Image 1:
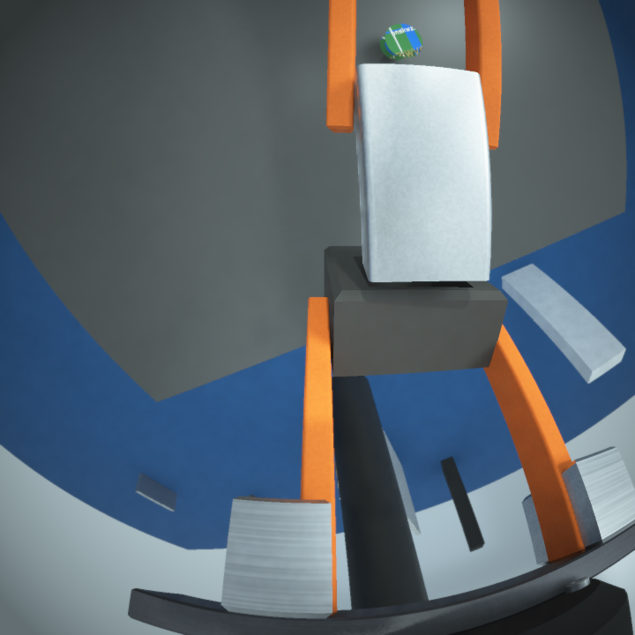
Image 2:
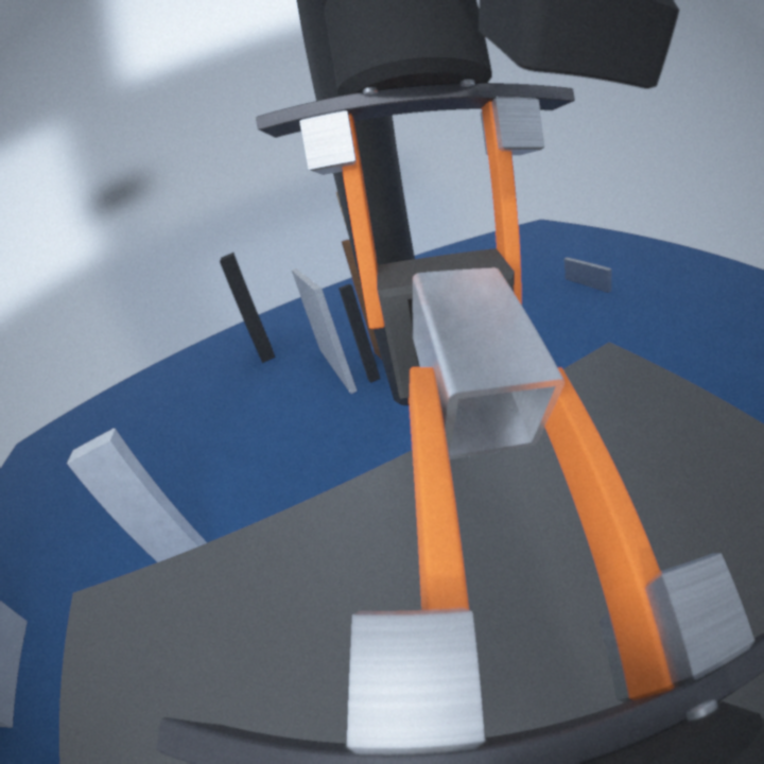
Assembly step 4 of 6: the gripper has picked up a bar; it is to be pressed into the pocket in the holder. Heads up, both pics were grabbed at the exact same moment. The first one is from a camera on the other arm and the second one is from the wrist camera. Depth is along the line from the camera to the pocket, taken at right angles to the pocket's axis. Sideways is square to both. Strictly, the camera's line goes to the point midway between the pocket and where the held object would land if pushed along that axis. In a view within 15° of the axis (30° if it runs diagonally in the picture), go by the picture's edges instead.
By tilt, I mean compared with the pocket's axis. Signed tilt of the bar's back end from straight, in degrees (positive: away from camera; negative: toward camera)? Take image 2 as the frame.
+8°
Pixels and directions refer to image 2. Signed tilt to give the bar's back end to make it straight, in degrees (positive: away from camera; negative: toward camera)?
-8°
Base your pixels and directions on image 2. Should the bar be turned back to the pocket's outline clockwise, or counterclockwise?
counterclockwise
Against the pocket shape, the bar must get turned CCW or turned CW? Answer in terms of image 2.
CCW
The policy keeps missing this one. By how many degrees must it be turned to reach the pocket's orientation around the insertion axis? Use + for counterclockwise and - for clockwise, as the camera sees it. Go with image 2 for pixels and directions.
6°
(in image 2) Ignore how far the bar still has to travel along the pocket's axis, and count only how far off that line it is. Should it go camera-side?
No.
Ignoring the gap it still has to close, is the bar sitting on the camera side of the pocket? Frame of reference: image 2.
Yes
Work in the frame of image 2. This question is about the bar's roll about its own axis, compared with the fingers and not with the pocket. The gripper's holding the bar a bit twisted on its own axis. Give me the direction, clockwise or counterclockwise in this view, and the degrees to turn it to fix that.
Clockwise, 3°
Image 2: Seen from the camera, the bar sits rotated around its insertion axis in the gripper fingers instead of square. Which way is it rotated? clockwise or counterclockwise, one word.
counterclockwise
